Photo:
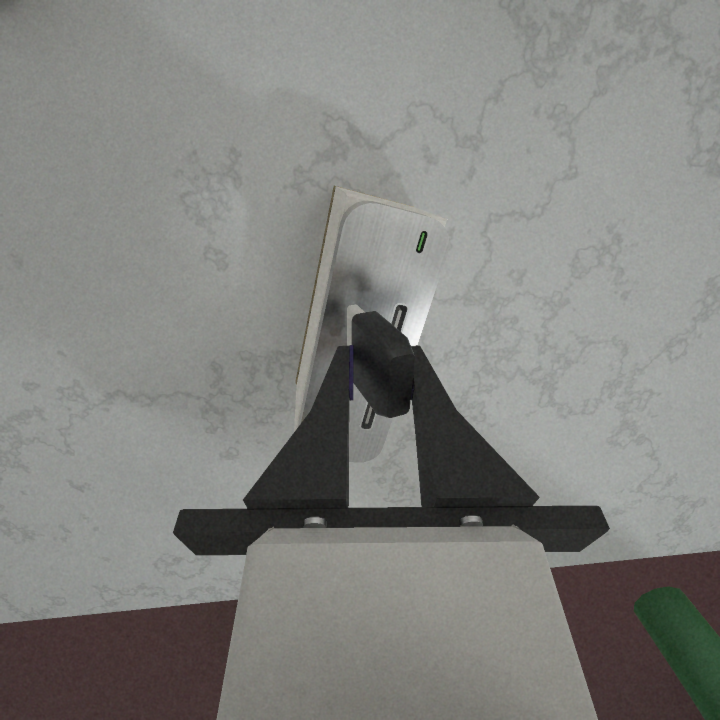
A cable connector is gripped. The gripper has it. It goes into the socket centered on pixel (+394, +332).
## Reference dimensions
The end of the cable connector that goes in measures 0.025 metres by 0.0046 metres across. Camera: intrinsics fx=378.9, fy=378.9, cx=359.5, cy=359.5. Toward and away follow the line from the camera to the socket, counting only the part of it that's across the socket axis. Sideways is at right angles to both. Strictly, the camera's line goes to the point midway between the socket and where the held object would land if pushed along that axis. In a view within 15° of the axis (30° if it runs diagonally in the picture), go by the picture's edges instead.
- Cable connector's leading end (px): (352, 334)
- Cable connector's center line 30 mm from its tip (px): (387, 372)
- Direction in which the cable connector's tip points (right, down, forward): [-0.40, -0.47, 0.79]
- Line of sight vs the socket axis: 26°
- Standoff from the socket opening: 13.2 mm
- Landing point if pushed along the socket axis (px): (349, 322)
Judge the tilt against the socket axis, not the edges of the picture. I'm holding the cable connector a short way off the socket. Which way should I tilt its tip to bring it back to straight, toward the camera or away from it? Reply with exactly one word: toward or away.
away
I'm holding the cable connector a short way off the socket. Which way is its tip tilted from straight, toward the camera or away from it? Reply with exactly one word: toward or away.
toward
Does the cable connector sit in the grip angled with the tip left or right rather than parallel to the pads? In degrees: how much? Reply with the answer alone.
Left, 23°
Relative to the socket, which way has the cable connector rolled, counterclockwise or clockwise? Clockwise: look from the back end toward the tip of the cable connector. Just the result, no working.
Counterclockwise
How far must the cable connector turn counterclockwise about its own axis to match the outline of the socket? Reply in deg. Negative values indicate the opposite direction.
-14
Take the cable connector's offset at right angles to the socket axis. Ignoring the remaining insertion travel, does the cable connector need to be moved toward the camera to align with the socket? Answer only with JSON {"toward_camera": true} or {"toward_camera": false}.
{"toward_camera": false}
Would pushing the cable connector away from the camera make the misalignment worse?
No
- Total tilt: 17°
